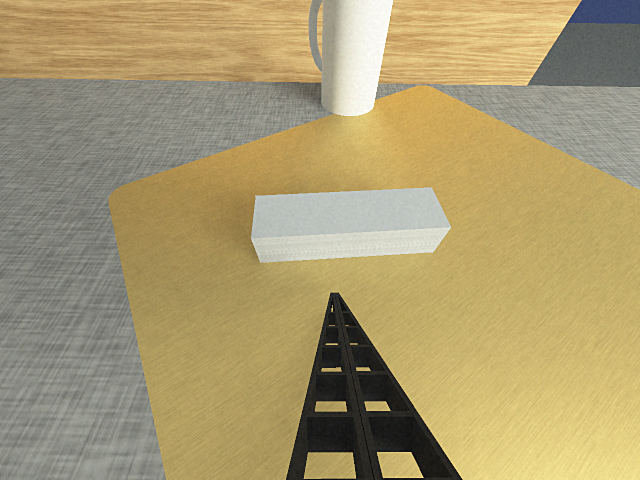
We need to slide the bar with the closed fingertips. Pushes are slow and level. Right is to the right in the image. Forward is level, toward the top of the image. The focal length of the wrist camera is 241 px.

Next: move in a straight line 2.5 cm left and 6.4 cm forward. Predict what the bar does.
It slides, and turns clockwise by about 30° (seen from above).
